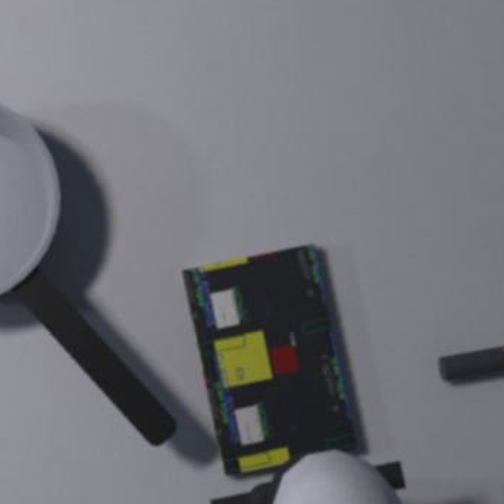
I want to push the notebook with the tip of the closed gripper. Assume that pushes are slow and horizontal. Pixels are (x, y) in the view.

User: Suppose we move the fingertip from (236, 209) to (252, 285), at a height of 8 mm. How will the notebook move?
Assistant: It slides along with almost no turn.
